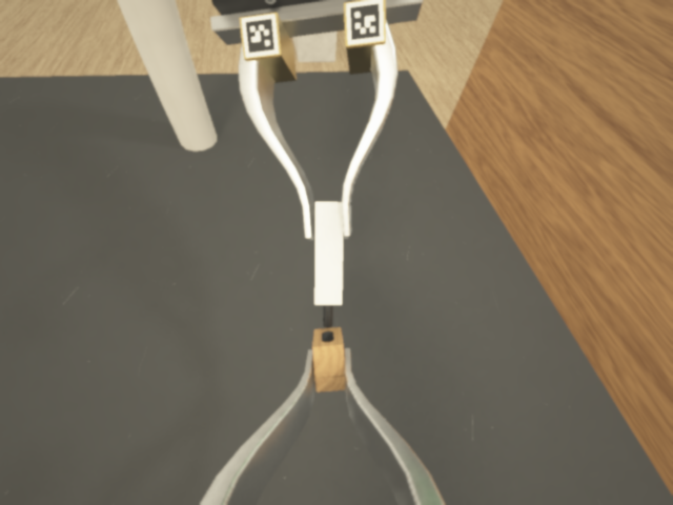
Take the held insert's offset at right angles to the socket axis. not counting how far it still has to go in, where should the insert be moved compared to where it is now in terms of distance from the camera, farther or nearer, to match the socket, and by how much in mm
nearer, 12.2 mm

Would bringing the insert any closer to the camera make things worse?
No

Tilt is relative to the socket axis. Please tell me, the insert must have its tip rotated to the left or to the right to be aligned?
To the right.

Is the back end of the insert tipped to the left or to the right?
right

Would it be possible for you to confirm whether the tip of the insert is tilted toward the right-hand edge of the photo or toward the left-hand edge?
It is tilted toward the left-hand edge.

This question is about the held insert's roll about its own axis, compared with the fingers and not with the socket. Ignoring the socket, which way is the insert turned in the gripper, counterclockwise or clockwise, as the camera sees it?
It's turned counterclockwise in the gripper.
